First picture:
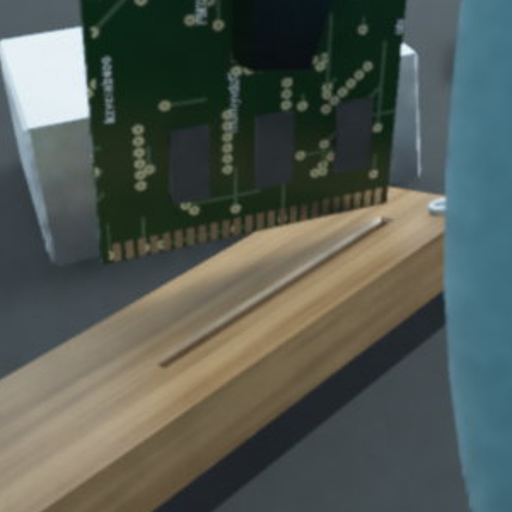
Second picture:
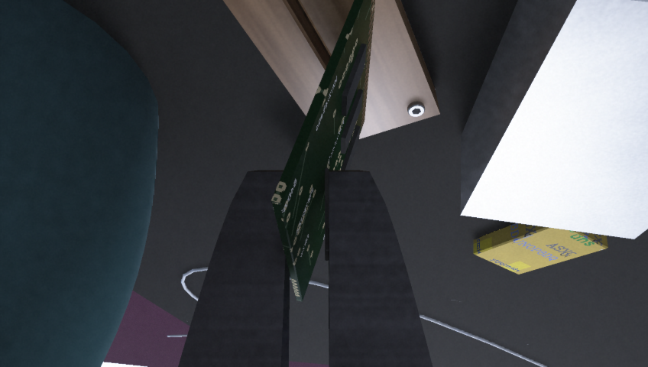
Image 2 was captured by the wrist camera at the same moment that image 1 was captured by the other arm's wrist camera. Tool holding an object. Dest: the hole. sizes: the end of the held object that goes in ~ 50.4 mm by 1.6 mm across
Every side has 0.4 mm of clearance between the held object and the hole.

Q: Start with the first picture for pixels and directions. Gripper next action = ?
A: Swing the object's tail end 11° to the left and 17° further from the camera, pivoting on its leading end. Turn it 25° anticlockwise, as seen from its tail end. Shift the object 3 mm to the right and 11 mm nearer to the camera. Then push it straight in.
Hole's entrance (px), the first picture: x=284, y=284
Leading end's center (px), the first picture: x=251, y=230
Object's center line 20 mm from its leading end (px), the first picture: x=252, y=133
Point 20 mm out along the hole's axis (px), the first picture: x=258, y=172
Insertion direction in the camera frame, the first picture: [0.16, 0.93, 0.33]
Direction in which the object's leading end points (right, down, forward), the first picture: [-0.10, 0.84, 0.54]
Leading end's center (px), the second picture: x=367, y=55
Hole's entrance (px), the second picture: x=316, y=42
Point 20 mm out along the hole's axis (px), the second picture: x=316, y=101
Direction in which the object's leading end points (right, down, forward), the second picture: [0.31, -0.84, 0.45]
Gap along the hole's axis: 6 mm
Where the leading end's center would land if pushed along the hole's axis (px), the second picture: x=365, y=39
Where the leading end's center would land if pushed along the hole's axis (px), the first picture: x=258, y=260
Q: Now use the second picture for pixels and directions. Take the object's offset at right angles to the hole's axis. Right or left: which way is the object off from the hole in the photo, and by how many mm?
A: Right, 12 mm
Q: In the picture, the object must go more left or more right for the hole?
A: More left
